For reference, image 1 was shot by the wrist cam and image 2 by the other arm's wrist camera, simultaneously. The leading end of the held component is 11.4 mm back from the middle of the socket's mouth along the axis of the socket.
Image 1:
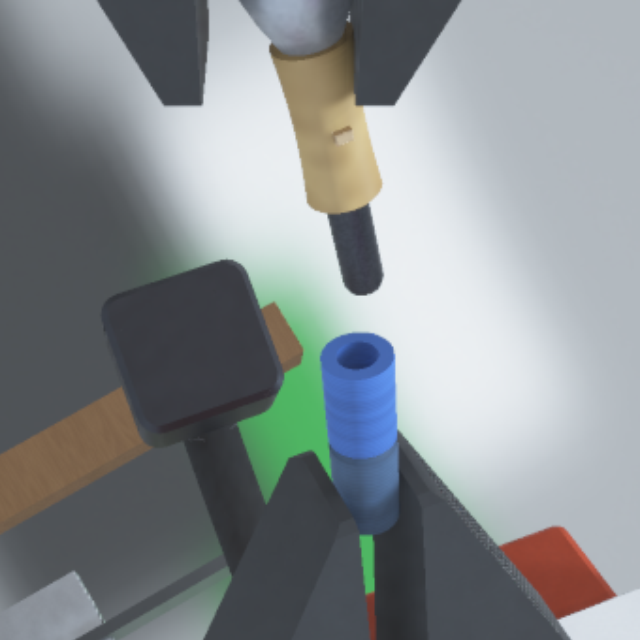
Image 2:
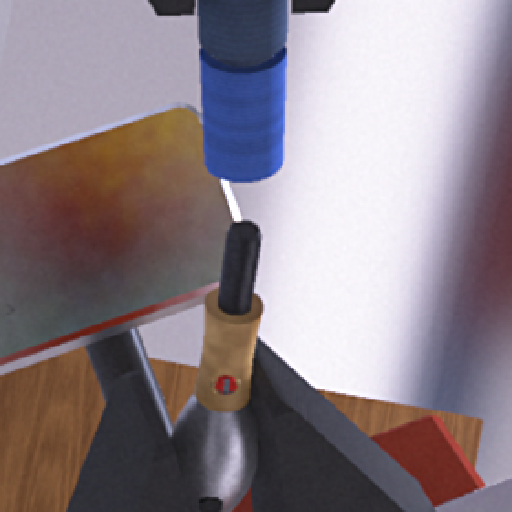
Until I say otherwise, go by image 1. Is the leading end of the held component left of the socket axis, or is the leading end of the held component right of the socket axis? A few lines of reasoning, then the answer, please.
Tip at (365, 285), socket at (357, 355)
Gap along the axis ≈ 11.4 mm
Pushed straight in, it lands at (369, 372)
Its miss has a component of 11.4 px right
Scale that way ≈ 9.1 px/mm
Offset = 11.4 / 9.1 = 1.3 mm
So: Right
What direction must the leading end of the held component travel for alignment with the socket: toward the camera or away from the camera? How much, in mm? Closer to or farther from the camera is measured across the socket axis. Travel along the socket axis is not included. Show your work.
Image 1: tip at (365, 285), socket at (357, 355)
Image 2: tip at (245, 228), socket at (243, 159)
Let g be the gap along the axis, d the offset away from image 1's camera, and s the offset to the right in image 1
s ≈ 1.3 mm
In image 1 it looks 6.9 mm out along the axis: 0.77 g + 0.63 d = 6.9
In image 2 it looks 0.1 mm across the axis (right is positive): 0.36 d + 0.93 s = 0.1
Solving: g = 11.5 mm, d = -3.1 mm
So: Away, 3.1 mm
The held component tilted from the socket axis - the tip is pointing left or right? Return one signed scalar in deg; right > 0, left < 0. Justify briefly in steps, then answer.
Tip at (365, 285)
20 mm back along its center line: (324, 101)
If it were straight, that would be at (354, 96)
The difference has a component of 30.6 px left
At about 11.37 px/mm, that's 30.6 / 11.37 = 2.7 mm
Its rear end leans asin(2.7 / 20) = 8° that way, so its tip points right
So: 8
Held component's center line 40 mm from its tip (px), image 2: (211, 466)
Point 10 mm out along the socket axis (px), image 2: (244, 236)
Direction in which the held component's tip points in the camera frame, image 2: [0.09, -0.67, -0.74]
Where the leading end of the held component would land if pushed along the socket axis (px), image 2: (244, 140)
